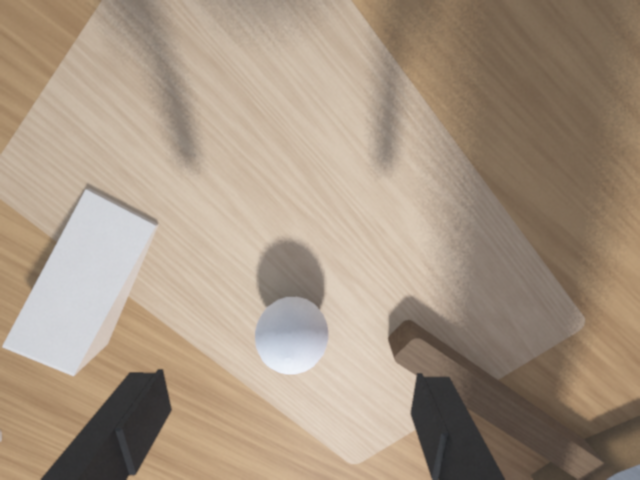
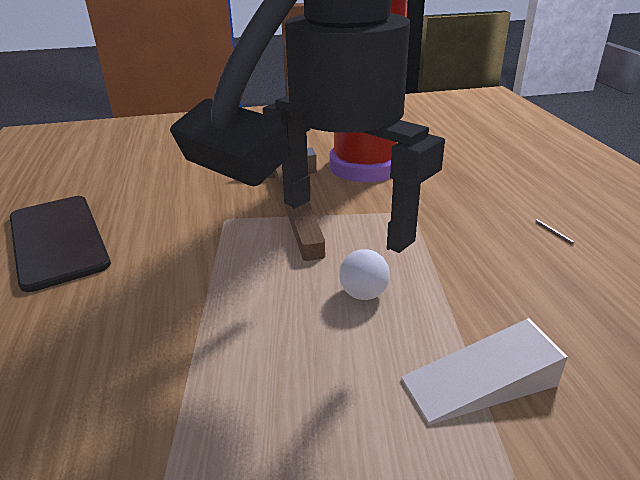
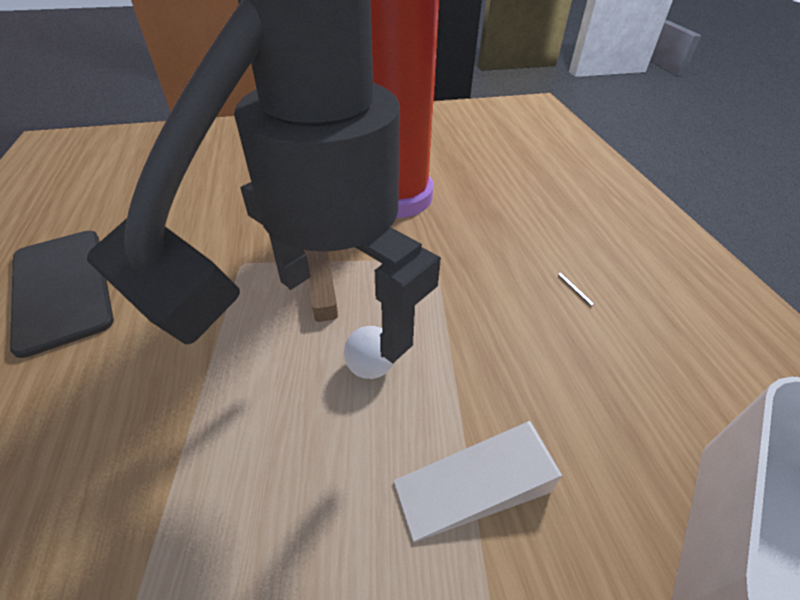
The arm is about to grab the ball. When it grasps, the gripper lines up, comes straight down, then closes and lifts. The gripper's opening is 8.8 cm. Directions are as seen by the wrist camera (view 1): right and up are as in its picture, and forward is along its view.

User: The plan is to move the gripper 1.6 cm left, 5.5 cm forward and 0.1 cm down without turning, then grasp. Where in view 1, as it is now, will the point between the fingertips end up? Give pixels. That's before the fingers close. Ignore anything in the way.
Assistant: (271, 340)

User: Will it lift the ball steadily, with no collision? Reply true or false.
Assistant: true
